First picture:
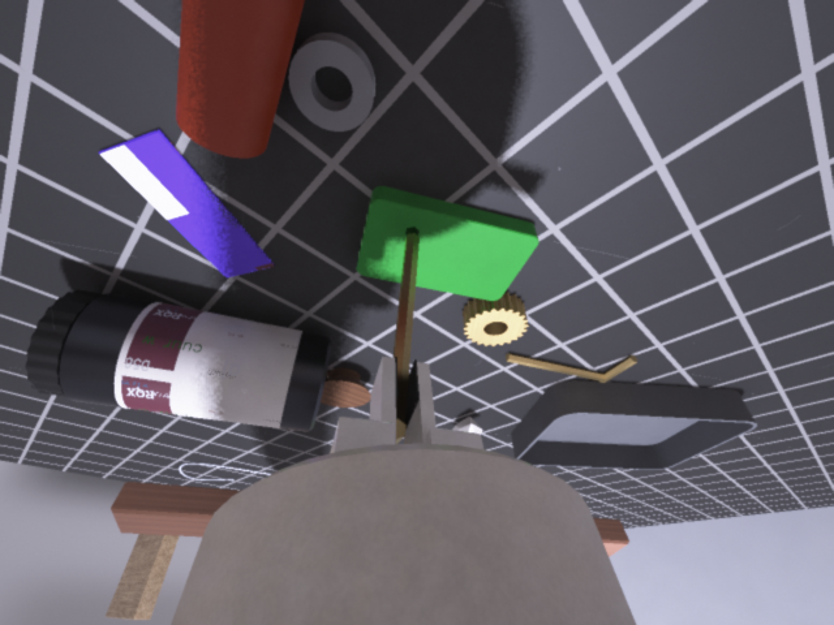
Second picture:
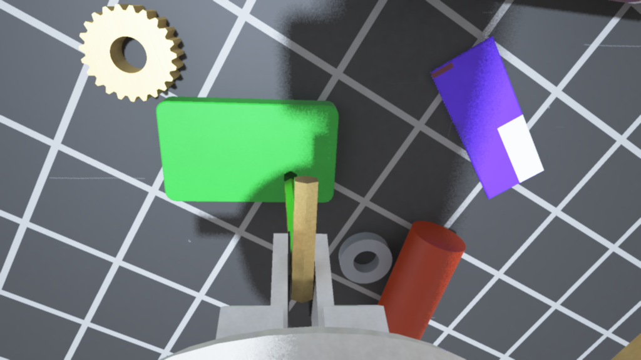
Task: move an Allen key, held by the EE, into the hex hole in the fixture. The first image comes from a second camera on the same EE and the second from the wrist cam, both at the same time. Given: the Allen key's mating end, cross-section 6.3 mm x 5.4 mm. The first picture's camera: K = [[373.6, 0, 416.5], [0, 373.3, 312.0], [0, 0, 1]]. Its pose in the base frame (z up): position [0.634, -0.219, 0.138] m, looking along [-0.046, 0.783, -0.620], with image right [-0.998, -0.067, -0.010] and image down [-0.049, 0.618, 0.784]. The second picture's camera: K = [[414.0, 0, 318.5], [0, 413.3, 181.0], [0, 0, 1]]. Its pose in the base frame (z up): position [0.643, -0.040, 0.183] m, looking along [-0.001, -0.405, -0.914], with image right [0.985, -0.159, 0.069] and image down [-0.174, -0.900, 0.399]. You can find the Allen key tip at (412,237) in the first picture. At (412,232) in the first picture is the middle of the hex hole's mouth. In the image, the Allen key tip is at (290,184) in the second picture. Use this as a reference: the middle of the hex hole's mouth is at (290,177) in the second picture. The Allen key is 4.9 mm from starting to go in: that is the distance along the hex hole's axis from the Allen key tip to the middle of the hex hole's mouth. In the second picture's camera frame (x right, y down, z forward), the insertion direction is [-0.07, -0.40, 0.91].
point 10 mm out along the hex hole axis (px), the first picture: (411,248)
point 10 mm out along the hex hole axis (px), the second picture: (290,186)
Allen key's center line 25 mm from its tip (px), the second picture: (293,205)
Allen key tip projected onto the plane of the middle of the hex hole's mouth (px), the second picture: (290,180)
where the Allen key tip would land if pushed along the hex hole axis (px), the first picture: (412,230)
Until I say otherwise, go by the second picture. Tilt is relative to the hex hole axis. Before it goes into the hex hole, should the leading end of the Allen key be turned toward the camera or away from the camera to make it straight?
toward
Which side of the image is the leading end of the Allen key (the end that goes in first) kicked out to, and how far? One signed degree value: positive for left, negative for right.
1.7°
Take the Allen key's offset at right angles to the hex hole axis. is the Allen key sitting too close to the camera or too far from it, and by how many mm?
too far from the camera, 1.3 mm
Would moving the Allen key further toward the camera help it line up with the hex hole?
Yes
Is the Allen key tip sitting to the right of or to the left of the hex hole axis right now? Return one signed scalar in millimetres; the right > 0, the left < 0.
0.1
